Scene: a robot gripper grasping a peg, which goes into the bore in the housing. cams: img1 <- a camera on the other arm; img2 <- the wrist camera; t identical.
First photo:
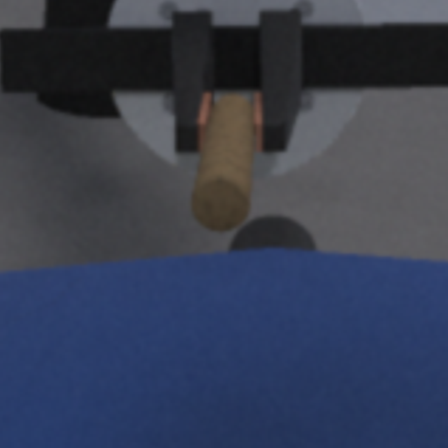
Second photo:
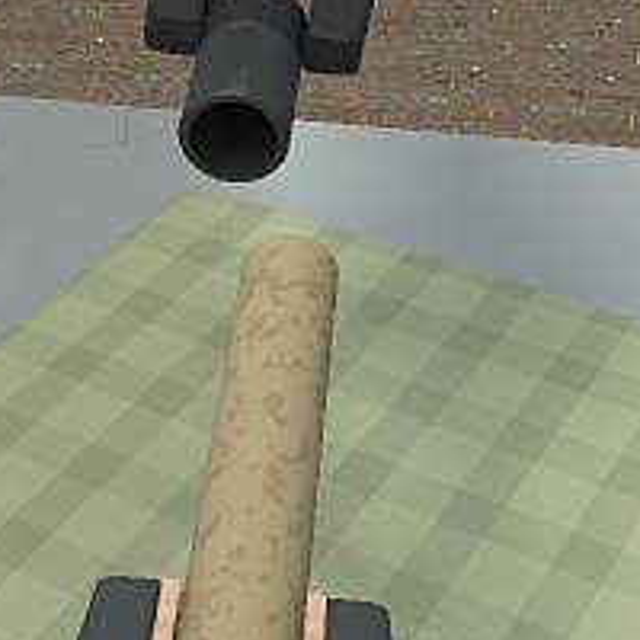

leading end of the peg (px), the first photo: (220, 204)
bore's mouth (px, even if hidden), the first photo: (273, 256)
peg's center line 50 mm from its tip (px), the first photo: (231, 122)
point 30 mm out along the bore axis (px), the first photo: (272, 187)
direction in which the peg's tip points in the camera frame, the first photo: [-0.03, 0.21, -0.98]
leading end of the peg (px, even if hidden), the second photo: (290, 268)
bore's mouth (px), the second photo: (233, 139)
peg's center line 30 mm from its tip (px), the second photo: (256, 517)
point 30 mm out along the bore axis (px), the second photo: (192, 333)
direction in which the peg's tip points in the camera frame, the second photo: [0.03, -0.55, 0.84]
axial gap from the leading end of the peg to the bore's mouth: 20.1 mm
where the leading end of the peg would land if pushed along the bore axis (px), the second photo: (307, 144)
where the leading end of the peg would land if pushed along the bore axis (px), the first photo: (214, 253)

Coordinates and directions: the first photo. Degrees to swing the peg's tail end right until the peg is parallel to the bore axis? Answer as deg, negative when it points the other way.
0

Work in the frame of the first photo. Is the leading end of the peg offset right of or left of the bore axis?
left

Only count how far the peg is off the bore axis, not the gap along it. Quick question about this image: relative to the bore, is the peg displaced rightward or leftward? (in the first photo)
It's displaced leftward.

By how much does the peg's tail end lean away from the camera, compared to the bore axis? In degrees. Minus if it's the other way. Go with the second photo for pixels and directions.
0

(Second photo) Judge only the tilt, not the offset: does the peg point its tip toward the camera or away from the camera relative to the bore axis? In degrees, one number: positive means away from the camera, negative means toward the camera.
0
